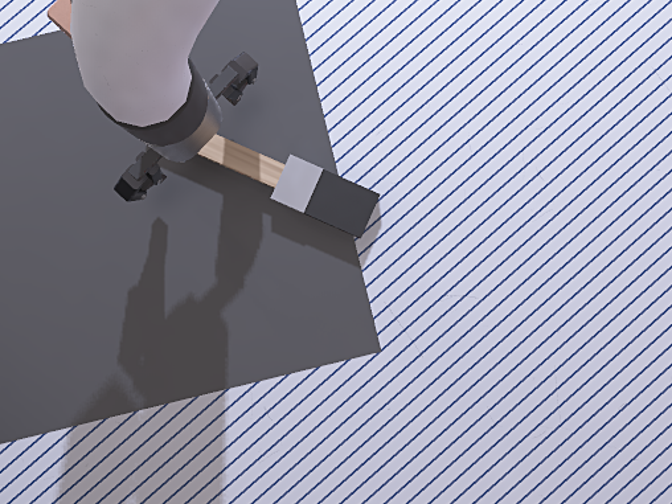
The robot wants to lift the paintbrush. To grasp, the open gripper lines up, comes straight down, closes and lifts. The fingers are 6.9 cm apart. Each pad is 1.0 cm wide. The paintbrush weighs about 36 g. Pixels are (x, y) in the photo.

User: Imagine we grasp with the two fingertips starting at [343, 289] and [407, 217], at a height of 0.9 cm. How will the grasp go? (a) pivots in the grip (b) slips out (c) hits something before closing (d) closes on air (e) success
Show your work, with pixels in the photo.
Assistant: Way in: clear.
Between the pads: nothing. They close 1.0 cm to the side of it.
Answer: d
